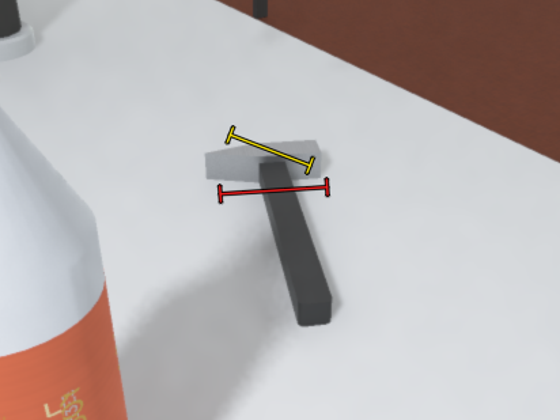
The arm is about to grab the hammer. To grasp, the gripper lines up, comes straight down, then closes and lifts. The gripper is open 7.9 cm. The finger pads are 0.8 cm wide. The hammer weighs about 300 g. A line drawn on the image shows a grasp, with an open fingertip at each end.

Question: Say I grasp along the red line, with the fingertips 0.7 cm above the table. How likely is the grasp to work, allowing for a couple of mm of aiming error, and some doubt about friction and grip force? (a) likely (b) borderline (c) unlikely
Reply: a
